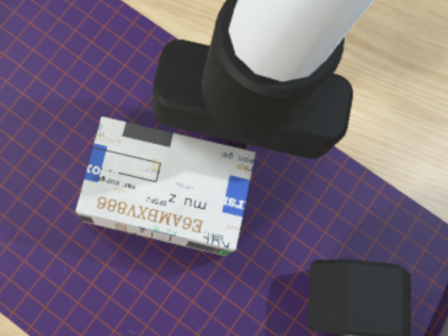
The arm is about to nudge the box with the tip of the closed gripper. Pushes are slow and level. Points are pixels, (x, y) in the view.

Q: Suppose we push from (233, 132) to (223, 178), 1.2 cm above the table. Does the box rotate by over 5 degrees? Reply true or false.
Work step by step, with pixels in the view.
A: In the view, it goes mostly down.
The center of mass is at (165, 188).
The push's line passes right of the center of mass.
Pushing down, right of the center of mass, turns it clockwise.
Answer: true
